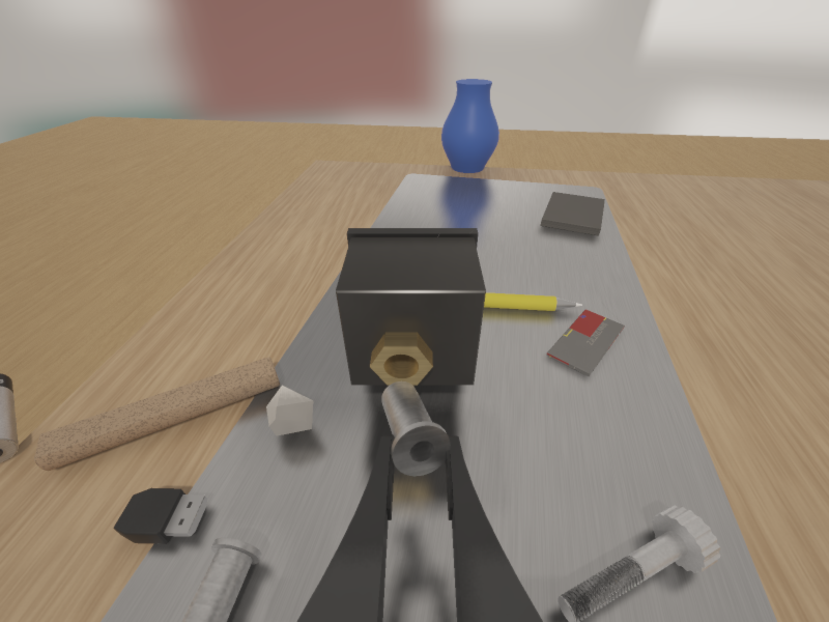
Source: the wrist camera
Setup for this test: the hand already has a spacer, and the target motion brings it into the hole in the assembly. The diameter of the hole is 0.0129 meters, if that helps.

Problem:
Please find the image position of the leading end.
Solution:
[399, 397]
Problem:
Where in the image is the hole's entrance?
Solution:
[401, 366]
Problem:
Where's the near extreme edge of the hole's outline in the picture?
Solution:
[402, 354]
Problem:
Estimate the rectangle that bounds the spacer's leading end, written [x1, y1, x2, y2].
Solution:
[381, 381, 416, 412]
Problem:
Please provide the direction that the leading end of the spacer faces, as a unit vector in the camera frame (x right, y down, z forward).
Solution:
[-0.27, -0.33, 0.90]
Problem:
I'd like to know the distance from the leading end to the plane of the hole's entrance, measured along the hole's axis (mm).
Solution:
14.0
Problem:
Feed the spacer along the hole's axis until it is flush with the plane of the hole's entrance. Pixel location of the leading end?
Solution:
[400, 367]
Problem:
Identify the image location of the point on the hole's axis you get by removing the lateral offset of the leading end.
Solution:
[399, 396]
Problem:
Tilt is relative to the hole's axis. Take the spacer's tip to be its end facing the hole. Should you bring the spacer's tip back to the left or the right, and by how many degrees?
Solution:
The right, 14.2°
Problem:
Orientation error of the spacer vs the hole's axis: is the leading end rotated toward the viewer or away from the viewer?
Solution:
Away
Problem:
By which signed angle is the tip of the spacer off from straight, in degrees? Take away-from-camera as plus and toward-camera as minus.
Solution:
+19.6°
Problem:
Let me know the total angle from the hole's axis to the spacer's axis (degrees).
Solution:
24.0
